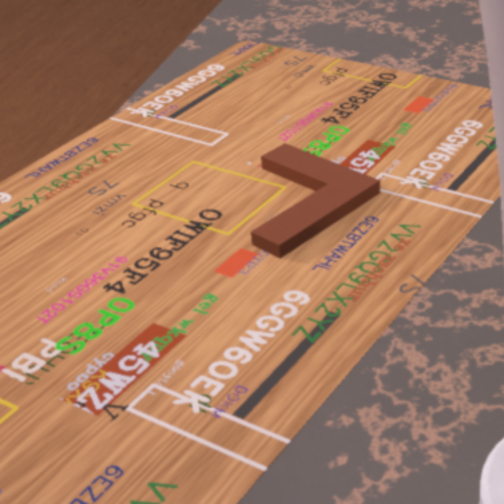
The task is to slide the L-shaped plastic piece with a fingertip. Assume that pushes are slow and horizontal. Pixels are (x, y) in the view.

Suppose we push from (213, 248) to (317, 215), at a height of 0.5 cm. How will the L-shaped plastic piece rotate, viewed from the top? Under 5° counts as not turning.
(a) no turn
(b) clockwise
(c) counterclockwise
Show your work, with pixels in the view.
In the view, it goes mostly right.
The center of mass is at (313, 193).
The push's line passes below the center of mass.
Pushing right, below the center of mass, turns it counterclockwise.
Answer: c
